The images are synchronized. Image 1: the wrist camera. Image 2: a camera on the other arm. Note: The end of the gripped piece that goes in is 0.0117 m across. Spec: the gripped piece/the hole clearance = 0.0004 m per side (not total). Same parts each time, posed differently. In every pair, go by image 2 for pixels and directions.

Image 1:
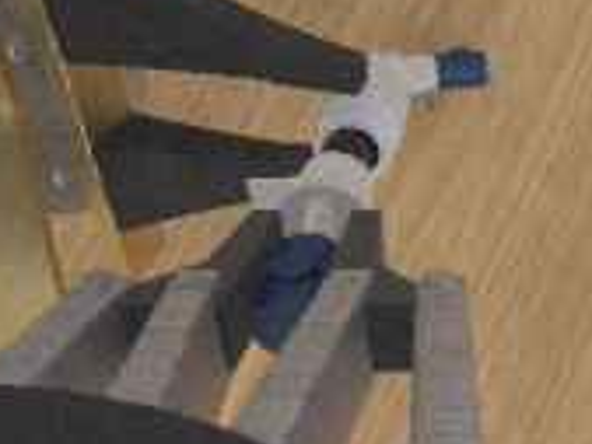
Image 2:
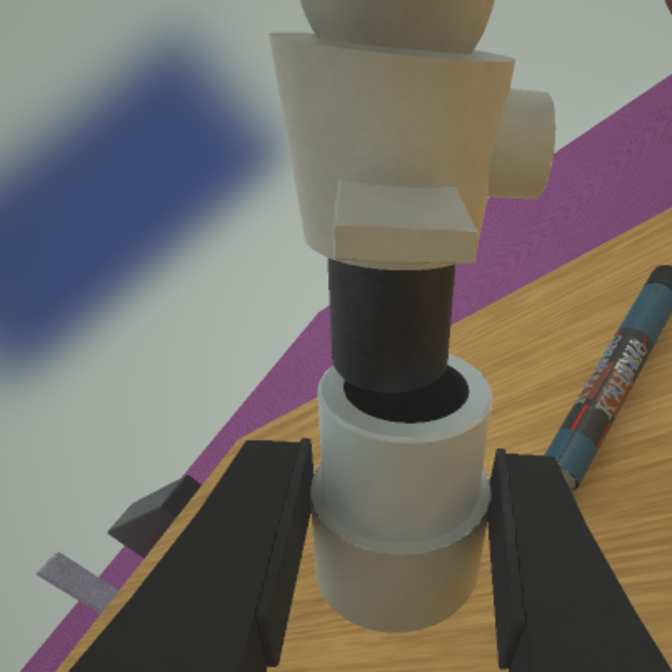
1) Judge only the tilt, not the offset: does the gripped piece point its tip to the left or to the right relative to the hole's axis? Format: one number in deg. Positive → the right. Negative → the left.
0

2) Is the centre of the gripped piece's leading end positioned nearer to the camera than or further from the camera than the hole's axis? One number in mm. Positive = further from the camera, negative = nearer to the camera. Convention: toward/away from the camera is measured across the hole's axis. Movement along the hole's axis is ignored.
-0.5
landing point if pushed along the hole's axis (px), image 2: (390, 387)

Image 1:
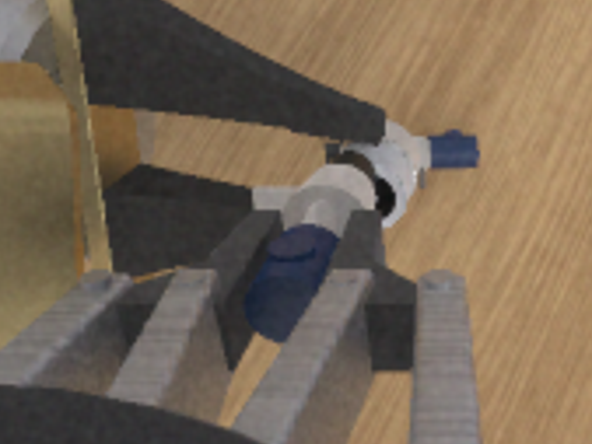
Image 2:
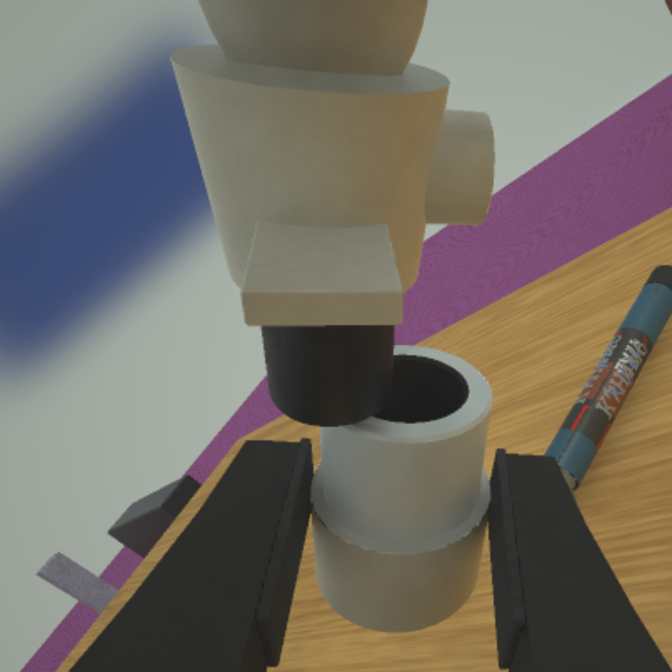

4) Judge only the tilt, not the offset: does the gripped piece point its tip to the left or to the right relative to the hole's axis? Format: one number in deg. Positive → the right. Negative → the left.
0

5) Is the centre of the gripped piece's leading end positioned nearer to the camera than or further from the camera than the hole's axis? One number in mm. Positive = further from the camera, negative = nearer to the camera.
-3.5
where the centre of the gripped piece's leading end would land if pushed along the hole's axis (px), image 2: (333, 404)

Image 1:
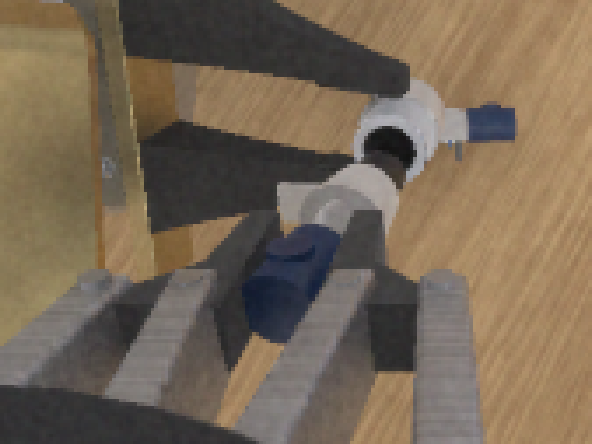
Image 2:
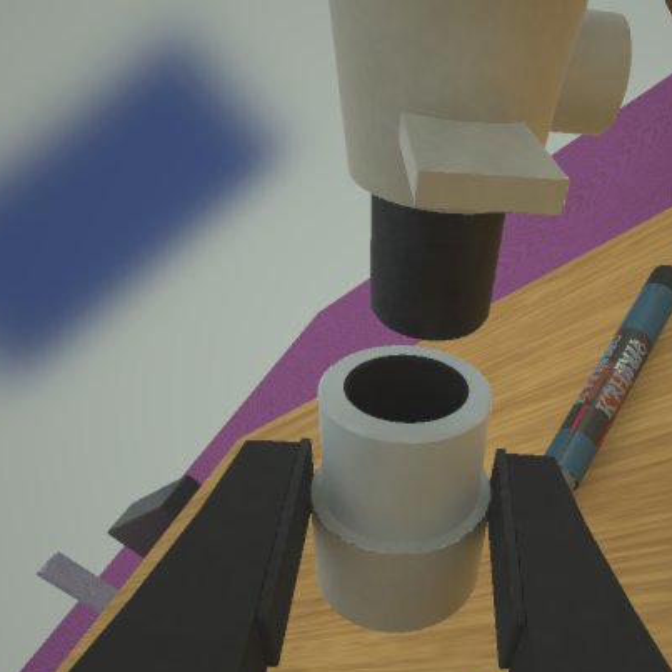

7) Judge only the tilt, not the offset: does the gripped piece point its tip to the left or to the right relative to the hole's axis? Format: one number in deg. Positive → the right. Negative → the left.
-1

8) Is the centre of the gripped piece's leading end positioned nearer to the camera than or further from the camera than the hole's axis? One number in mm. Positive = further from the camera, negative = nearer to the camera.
+0.2
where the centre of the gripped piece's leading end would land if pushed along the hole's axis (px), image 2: (424, 386)

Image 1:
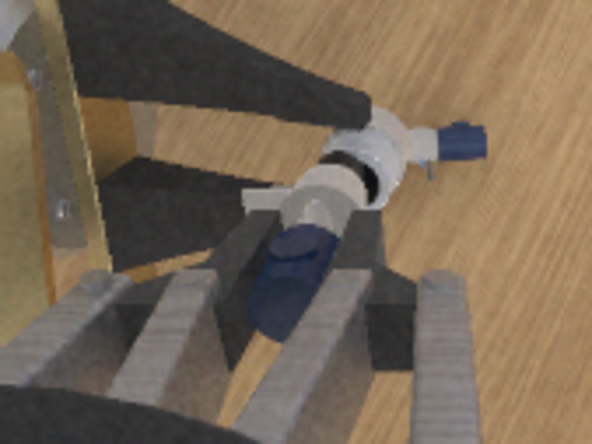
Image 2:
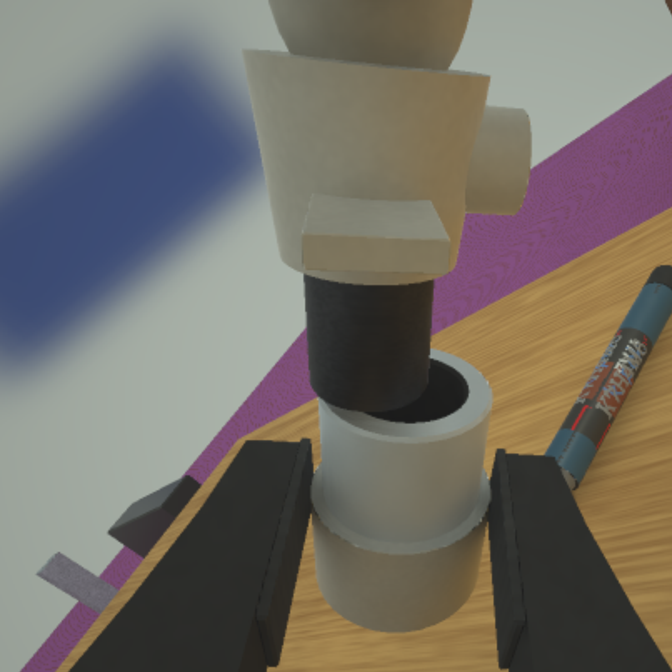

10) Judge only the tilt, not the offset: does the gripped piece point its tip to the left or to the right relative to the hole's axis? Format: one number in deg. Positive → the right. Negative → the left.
0

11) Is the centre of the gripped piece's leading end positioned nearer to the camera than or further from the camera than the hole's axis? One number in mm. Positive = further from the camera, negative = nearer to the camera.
-2.5
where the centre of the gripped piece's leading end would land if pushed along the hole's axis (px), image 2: (369, 397)
